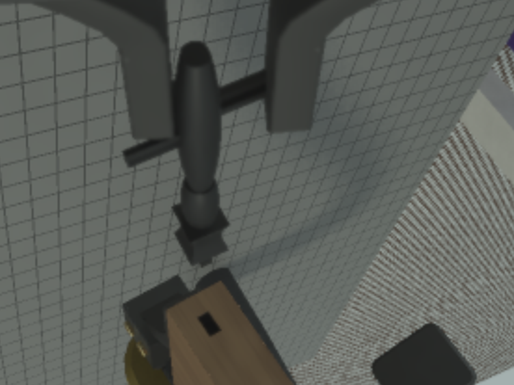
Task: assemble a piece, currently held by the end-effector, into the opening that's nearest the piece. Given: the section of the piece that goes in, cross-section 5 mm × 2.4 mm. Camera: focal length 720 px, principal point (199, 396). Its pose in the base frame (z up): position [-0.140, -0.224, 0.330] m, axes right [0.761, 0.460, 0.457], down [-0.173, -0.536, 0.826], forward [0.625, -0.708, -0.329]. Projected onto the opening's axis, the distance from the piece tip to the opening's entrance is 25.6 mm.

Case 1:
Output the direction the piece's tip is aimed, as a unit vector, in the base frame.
[0.56, -0.83, -0.06]
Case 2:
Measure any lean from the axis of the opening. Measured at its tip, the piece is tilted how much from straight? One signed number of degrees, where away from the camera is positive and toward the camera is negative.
+2°
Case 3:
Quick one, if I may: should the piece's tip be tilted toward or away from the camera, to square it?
Toward
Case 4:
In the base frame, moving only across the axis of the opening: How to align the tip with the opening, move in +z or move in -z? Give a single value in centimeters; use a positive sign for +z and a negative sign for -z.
0.38
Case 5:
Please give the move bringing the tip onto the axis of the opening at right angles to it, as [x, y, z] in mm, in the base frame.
[0.1, -0.1, 3.8]
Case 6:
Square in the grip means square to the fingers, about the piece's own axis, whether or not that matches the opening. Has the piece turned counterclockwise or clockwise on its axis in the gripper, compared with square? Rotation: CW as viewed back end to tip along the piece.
Counterclockwise
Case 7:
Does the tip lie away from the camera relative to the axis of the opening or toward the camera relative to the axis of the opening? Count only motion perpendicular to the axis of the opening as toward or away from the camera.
Away
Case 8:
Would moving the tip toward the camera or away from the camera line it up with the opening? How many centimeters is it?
Toward, 0.33 cm
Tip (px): (201, 256)
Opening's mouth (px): (209, 323)
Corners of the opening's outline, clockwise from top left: (197, 317), (208, 311), (221, 330), (209, 336)
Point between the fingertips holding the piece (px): (219, 115)
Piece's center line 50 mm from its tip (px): (196, 82)
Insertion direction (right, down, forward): [0.00, 0.33, 0.94]
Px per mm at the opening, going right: 4.2
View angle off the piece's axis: 28°
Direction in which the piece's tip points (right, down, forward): [0.02, 0.30, 0.95]
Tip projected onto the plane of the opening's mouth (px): (201, 311)
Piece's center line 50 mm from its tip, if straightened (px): (202, 71)
